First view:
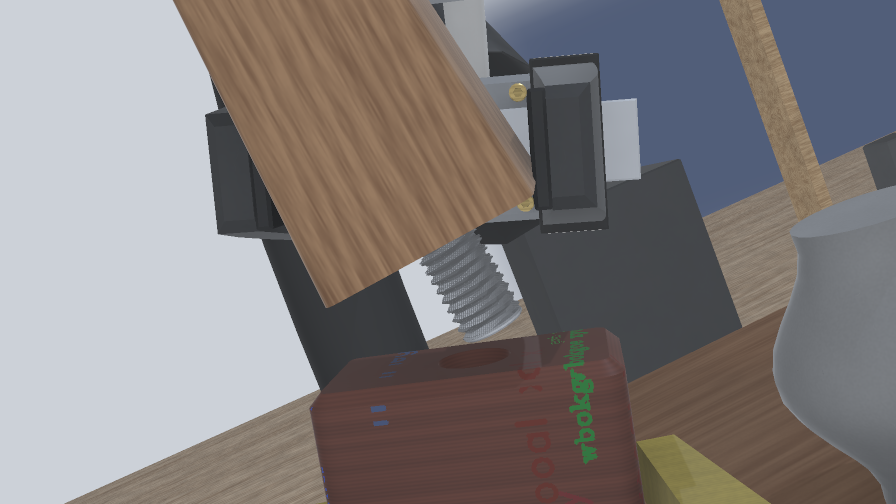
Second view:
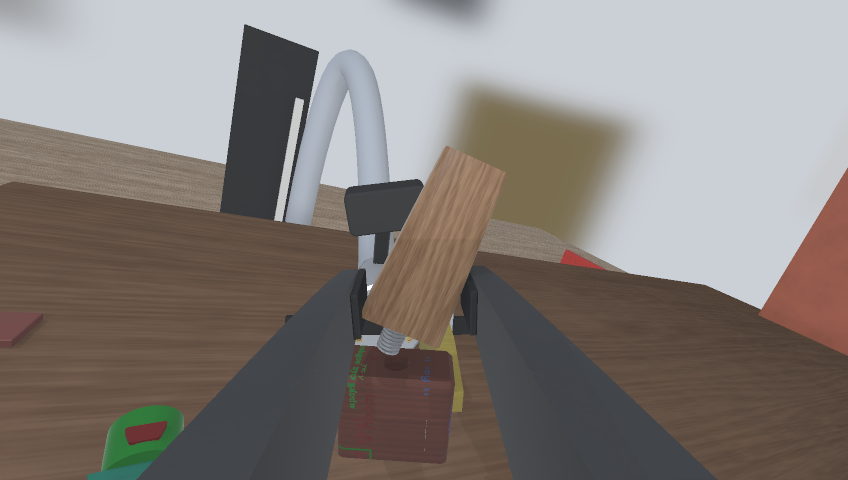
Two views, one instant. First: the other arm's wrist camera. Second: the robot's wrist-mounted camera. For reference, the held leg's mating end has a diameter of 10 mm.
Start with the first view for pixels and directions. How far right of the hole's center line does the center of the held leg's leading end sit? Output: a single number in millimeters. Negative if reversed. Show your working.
Leading end at x=494, y=325, hole at x=474, y=357
Gap along the axis ≈ 4.9 mm
Pushed straight in, it lands at x=499, y=358
Its miss has a component of 25.0 px right
Scale that way ≈ 6.75 px/mm
Offset = 25.0 / 6.75 = 3.7 mm
=> 3.7
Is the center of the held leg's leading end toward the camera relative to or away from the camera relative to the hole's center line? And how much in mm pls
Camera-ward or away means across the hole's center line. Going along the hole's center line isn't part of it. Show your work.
The first view: leading end at x=494, y=325, hole at x=474, y=357
The second view: leading end at x=387, y=348, hole at x=396, y=362
Let g be the gap along the axis, d the offset away from the first view's camera, and s the offset to the right in the first view
s ≈ 3.7 mm
In the first view it looks 4.1 mm out along the axis: 0.97 g + 0.23 d = 4.1
In the second view it looks 5.3 mm out along the axis: 0.81 g - 0.58 d - 0.04 s = 5.3
Solving: g = 4.8 mm, d = -2.6 mm
=> Toward, 2.6 mm
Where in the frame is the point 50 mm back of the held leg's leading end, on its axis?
x=318, y=20
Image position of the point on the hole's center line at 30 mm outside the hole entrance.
x=441, y=159
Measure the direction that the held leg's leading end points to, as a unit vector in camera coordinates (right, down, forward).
[0.50, 0.86, 0.13]
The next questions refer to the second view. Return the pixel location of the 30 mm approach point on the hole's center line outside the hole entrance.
x=399, y=294
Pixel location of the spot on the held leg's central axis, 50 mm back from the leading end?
x=437, y=238
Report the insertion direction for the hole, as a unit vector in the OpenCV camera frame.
[-0.06, 0.96, 0.29]
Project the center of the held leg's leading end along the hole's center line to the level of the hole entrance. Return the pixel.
x=386, y=358
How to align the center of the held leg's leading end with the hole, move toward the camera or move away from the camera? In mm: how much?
Toward, 2.3 mm
